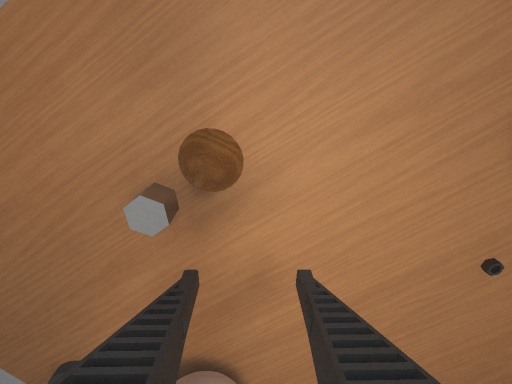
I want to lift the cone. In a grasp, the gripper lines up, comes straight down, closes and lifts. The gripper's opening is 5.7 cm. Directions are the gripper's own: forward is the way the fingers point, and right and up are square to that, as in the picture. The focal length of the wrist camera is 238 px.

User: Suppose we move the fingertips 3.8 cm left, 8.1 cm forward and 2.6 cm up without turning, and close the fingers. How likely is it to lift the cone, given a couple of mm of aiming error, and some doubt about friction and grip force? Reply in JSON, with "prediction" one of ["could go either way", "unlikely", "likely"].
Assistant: {"prediction": "could go either way"}

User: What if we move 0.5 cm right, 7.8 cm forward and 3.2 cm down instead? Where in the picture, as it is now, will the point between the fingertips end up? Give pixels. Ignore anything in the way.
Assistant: (252, 246)

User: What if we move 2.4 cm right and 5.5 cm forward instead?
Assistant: (278, 228)

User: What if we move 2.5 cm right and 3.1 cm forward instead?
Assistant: (282, 246)

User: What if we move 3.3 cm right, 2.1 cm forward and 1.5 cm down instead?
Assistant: (295, 273)
